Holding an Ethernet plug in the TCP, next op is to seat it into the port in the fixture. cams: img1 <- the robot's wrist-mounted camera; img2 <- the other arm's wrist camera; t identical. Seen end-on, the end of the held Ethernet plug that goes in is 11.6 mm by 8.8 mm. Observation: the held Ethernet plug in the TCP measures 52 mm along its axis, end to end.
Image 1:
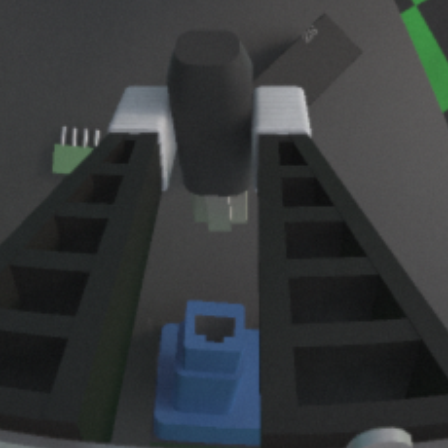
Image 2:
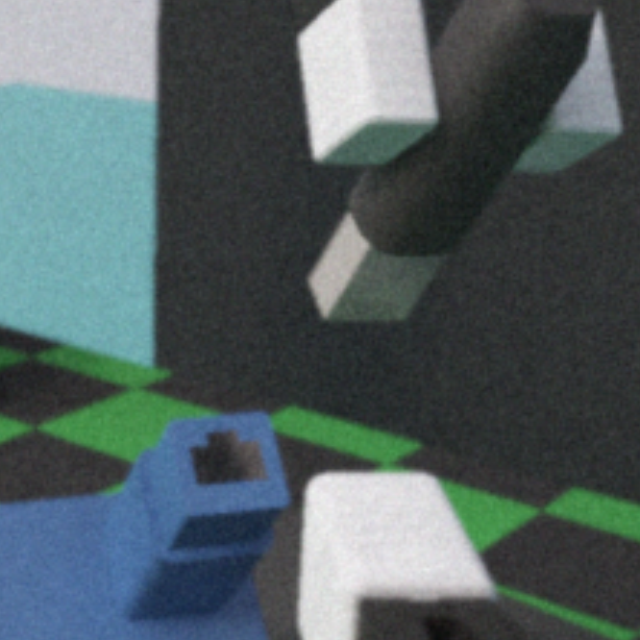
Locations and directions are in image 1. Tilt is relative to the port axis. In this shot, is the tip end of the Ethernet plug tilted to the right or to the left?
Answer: It's tilted to the right.
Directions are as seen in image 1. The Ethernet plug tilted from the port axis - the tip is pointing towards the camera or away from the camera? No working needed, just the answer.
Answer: Away
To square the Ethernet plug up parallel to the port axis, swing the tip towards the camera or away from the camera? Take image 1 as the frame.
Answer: Towards
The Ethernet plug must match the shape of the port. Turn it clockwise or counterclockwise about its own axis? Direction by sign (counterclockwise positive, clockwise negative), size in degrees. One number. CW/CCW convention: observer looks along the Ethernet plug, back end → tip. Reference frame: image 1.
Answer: 0
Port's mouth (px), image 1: (215, 325)
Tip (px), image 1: (220, 210)
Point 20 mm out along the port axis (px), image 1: (221, 291)
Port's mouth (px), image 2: (228, 462)
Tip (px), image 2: (355, 301)
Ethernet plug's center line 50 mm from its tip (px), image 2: (539, 5)
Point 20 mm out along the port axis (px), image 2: (261, 410)
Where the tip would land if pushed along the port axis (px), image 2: (250, 462)
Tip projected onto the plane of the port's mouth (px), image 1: (202, 324)
